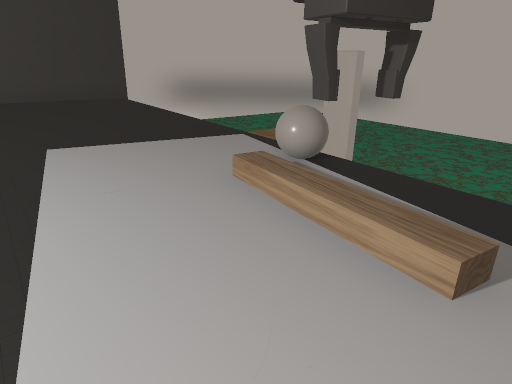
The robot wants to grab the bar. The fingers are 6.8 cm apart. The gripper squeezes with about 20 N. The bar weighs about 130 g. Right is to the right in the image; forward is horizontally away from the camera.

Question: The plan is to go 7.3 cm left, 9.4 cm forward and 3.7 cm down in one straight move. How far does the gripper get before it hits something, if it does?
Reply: About 8.1 cm
